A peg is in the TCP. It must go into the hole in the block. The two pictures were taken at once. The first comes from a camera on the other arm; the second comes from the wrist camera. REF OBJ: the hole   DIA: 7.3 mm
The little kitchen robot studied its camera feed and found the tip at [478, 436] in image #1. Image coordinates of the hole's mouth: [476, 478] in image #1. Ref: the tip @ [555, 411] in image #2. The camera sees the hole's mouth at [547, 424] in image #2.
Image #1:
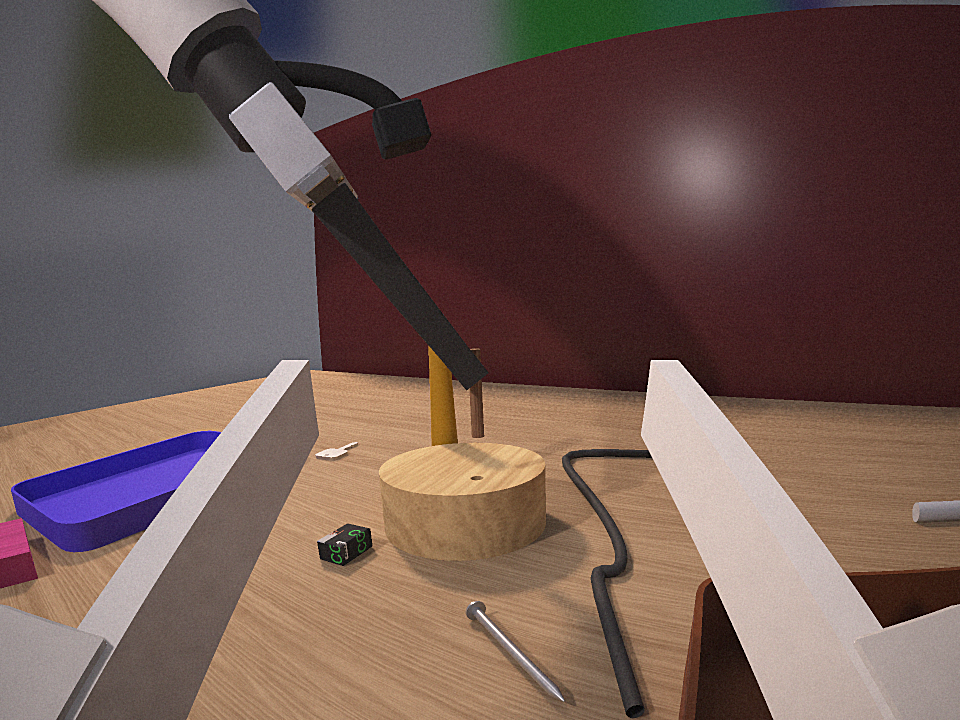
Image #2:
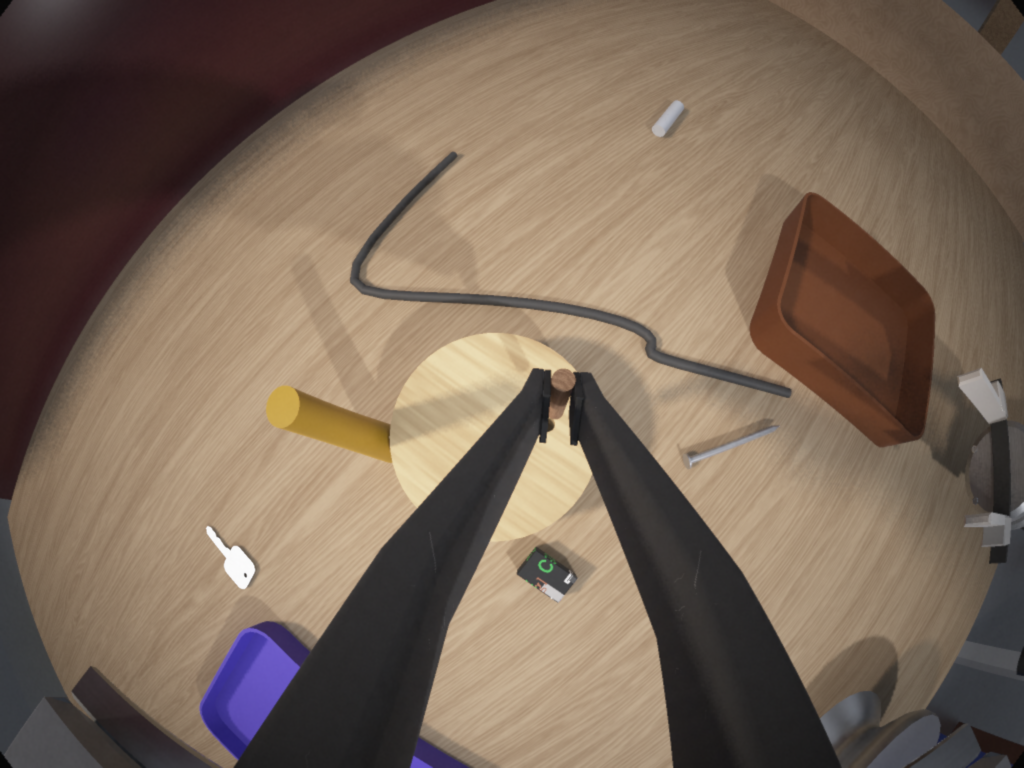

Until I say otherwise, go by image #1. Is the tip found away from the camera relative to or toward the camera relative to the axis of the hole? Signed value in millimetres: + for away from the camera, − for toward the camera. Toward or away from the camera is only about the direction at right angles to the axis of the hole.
-2.2

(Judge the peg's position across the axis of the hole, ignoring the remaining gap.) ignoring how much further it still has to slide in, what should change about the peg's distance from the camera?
make it farther
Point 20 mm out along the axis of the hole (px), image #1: [475, 443]
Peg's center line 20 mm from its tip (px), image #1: [476, 400]
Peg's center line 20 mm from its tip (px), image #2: [558, 400]
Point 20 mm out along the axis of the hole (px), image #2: [548, 416]
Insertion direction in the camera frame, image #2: [0.06, 0.26, 0.97]
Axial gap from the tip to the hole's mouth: 24.6 mm
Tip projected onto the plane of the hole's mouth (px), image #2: [552, 421]
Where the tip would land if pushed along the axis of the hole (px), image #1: [480, 479]
